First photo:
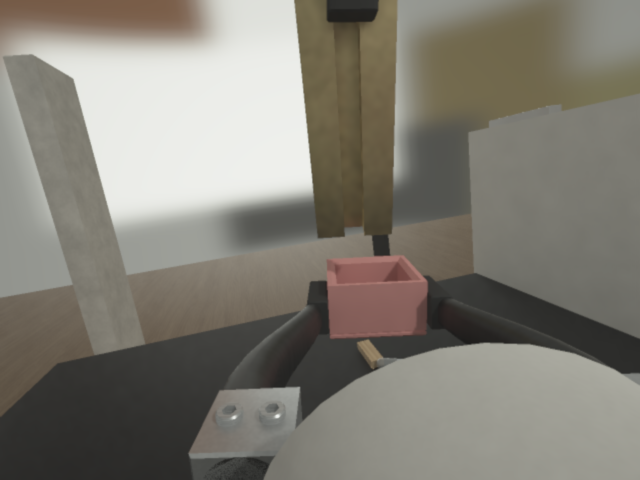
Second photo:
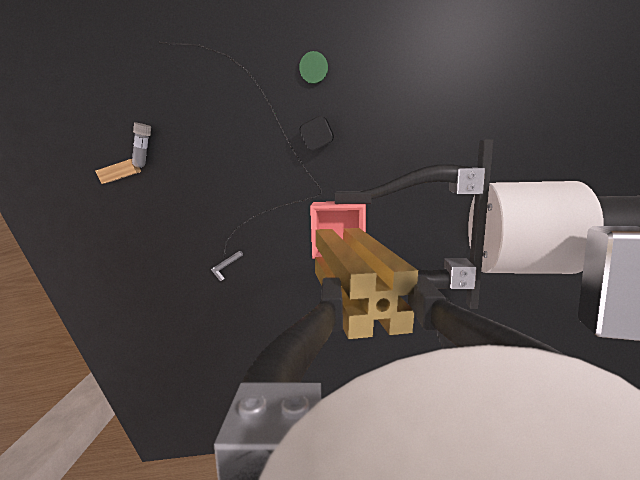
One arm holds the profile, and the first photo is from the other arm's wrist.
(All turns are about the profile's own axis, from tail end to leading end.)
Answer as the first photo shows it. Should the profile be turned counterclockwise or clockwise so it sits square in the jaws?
Counterclockwise
